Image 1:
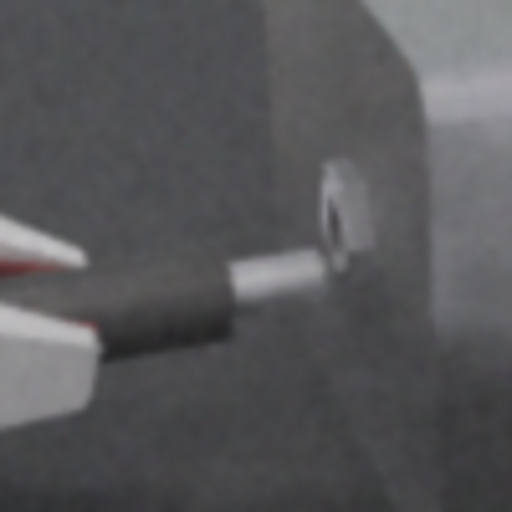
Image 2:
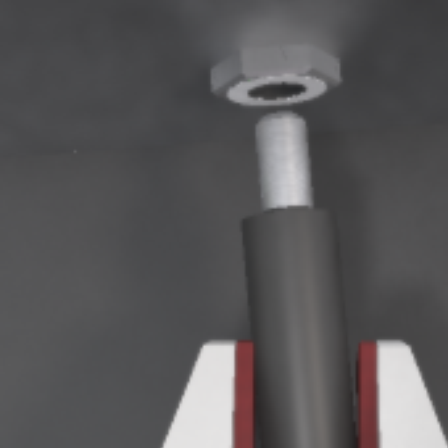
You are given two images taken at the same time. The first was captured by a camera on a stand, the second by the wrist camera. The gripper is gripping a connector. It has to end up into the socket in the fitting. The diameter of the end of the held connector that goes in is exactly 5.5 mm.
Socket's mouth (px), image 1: [334, 224]
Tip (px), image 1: [325, 273]
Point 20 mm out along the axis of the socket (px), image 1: [145, 256]
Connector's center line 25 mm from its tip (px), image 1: [88, 315]
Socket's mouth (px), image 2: [277, 91]
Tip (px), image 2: [279, 117]
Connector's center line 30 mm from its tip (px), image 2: [304, 393]
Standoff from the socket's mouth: 1 mm
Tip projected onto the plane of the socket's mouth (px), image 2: [278, 105]
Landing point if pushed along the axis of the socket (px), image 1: [337, 271]
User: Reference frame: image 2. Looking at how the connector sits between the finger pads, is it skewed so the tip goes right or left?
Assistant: Left
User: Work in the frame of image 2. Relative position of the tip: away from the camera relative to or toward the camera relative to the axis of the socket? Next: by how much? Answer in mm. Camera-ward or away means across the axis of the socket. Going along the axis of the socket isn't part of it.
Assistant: Away, 6 mm
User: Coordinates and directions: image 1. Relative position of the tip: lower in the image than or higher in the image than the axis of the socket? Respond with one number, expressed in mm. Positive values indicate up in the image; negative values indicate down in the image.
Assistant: -5
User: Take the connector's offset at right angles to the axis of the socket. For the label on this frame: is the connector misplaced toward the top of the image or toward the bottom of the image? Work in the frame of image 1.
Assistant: Bottom
